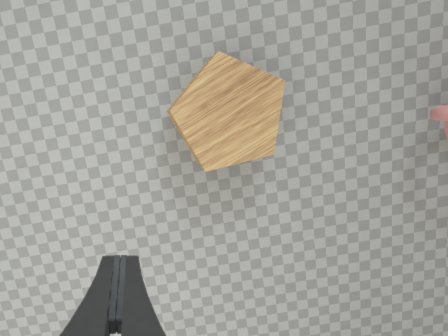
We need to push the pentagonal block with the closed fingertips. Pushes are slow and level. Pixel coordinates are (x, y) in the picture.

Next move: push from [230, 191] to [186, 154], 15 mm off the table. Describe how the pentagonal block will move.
It slides, and turns clockwise by about 20° (seen from above).
